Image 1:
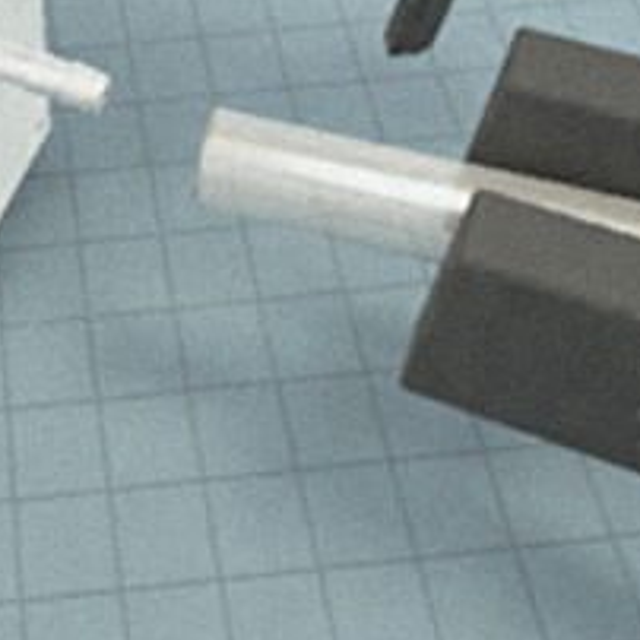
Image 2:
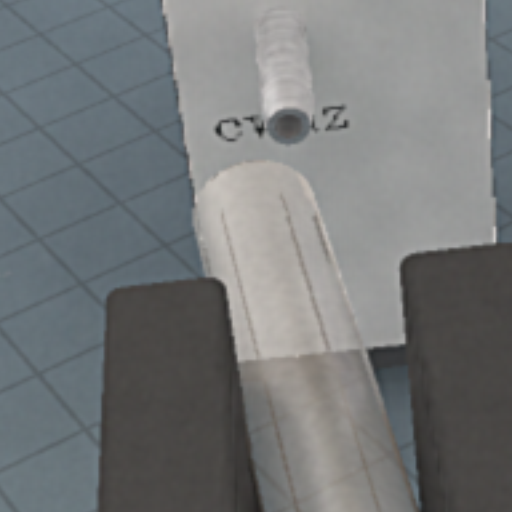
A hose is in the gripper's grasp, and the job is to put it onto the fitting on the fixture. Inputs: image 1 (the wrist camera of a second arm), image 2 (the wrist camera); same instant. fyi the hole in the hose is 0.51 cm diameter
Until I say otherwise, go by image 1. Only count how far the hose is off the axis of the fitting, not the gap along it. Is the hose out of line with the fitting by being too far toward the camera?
Yes
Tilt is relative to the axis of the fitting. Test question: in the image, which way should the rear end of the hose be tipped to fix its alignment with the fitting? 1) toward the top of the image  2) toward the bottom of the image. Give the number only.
2
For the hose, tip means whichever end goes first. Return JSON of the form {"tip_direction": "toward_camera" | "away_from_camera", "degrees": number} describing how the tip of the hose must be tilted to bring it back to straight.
{"tip_direction": "away_from_camera", "degrees": 4}
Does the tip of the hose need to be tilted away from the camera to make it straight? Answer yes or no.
yes
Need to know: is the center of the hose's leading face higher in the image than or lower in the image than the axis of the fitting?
lower
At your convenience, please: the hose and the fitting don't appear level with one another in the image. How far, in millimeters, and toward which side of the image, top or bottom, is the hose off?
Toward the bottom, 3 mm
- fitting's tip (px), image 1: (104, 95)
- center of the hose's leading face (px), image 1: (204, 156)
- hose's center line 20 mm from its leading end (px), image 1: (418, 206)
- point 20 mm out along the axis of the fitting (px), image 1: (297, 160)
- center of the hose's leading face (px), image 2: (253, 210)
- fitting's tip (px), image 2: (288, 126)
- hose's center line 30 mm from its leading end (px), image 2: (327, 472)
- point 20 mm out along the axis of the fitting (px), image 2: (302, 273)
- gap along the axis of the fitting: 12 mm
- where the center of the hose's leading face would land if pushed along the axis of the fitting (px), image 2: (248, 127)
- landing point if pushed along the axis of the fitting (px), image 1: (91, 117)
